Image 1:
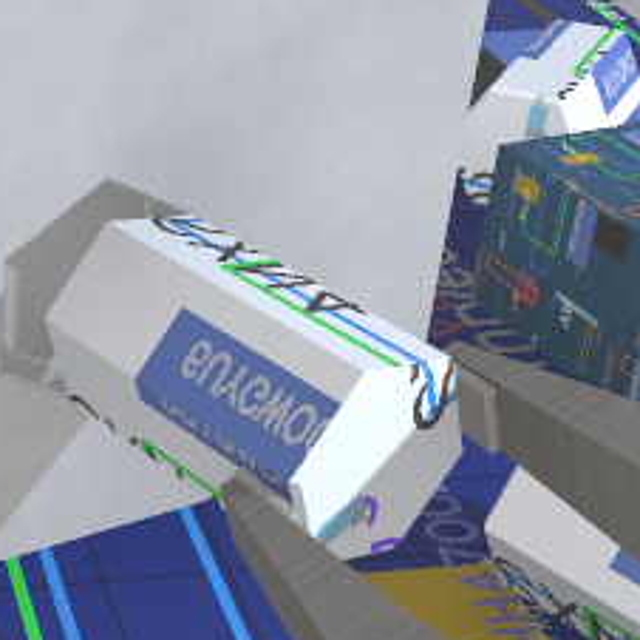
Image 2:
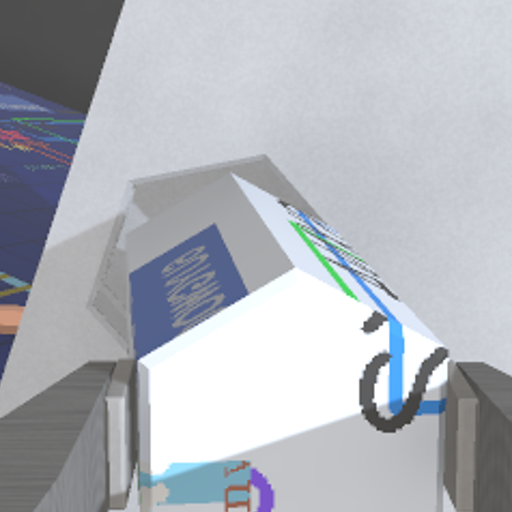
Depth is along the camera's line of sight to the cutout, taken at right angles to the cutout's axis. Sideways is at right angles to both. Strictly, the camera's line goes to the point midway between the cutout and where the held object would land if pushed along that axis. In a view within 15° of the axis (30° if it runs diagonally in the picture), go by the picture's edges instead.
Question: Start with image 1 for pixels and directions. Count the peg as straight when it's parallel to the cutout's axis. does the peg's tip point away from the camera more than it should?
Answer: no

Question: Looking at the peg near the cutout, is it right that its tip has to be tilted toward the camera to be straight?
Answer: No

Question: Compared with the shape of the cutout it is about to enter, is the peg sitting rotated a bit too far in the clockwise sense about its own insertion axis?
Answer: No

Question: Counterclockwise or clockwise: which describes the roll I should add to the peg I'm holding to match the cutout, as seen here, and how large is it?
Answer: Clockwise, 19°.

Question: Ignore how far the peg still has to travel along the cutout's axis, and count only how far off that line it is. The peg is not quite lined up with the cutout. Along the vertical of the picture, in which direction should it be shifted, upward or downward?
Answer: Downward

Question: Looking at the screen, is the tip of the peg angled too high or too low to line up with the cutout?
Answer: Too low
